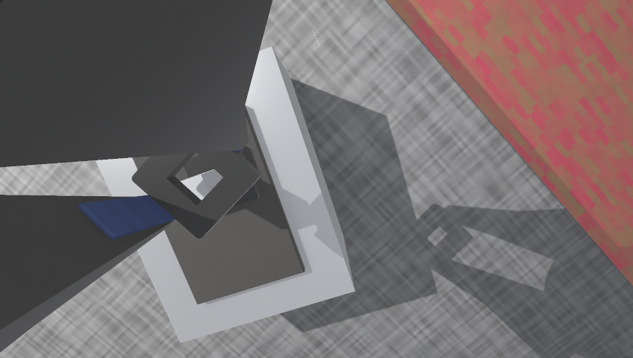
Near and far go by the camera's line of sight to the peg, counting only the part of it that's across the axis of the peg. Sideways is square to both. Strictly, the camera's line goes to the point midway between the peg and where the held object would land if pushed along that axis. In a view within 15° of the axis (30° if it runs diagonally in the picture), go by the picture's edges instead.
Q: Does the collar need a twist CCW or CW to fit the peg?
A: It needs a 27.5° twist CW.
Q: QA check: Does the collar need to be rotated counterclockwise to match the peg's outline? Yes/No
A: No
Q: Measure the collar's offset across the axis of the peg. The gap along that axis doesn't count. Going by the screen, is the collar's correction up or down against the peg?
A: The correction is down on the screen.
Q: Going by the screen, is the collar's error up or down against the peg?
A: The error is up on the screen.
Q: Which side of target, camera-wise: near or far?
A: Near.
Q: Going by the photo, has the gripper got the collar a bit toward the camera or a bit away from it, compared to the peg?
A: A bit toward the camera, 13.0 mm.
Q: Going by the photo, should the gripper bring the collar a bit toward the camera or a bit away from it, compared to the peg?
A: A bit away from the camera, 13.0 mm.
